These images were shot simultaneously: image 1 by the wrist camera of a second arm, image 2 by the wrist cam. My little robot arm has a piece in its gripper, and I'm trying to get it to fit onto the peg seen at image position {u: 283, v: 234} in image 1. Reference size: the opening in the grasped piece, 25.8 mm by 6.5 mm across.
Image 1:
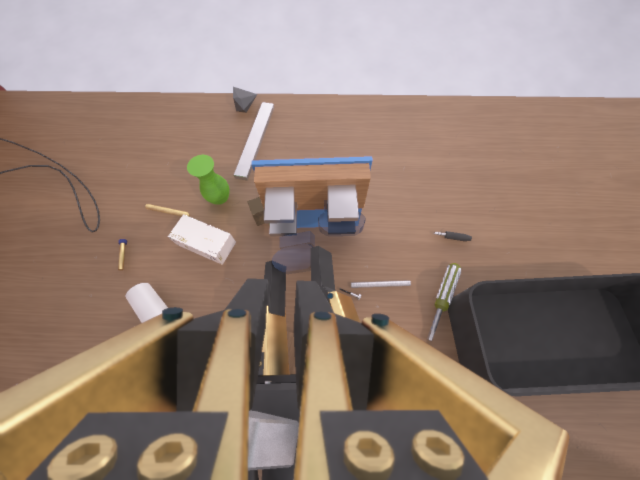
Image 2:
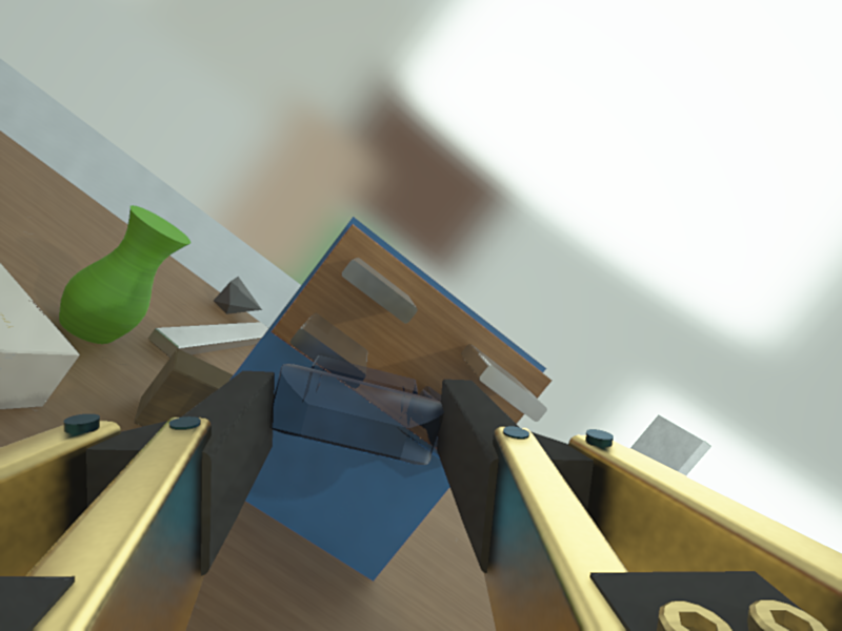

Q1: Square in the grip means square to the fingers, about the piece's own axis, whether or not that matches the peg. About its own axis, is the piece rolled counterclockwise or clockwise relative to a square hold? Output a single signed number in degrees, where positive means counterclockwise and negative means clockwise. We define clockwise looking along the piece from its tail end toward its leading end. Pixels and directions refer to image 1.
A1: -11
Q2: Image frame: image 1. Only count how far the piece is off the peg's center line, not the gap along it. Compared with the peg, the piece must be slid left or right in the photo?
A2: Left
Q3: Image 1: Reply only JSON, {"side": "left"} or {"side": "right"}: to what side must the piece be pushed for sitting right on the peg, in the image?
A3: {"side": "left"}
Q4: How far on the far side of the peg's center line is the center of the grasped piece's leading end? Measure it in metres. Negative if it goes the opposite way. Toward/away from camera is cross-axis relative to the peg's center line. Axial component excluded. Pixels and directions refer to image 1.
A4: -0.0016
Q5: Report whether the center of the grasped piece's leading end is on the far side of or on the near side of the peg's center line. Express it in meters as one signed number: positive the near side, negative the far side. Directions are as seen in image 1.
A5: +0.0016
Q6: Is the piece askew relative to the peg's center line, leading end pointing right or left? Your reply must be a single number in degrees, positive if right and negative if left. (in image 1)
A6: 0
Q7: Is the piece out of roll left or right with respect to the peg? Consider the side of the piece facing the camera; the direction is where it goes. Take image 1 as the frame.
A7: Left
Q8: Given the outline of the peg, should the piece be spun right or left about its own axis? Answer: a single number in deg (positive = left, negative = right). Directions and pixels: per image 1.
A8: -22
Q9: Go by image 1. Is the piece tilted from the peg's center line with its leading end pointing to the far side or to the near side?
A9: Near side
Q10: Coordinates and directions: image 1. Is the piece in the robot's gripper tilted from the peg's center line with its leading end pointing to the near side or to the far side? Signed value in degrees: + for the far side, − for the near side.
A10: -2
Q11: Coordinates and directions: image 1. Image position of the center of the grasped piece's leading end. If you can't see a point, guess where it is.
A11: [297, 235]
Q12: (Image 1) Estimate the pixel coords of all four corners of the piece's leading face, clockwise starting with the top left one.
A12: [279, 236], [309, 230], [315, 235], [285, 240]
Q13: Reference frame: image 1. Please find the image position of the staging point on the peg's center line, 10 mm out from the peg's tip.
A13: [282, 244]
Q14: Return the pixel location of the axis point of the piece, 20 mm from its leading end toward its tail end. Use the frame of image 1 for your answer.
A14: [297, 256]
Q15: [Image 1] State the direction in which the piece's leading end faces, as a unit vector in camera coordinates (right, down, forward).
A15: [-0.02, -0.93, 0.37]
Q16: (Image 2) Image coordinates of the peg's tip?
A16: [328, 359]
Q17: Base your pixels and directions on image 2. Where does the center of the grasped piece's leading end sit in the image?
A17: [362, 385]
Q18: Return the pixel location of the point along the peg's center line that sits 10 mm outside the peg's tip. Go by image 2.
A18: [324, 367]
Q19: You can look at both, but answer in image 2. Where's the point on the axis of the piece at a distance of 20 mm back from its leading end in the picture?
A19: [358, 409]
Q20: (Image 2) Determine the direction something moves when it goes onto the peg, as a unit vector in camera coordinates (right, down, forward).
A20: [-0.09, -0.15, 0.98]
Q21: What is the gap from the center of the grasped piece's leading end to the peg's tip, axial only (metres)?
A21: 0.0018
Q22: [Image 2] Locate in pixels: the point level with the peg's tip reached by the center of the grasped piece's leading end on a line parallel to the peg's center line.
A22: [362, 383]
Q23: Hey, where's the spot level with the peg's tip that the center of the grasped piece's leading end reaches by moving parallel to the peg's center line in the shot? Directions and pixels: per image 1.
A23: [297, 234]
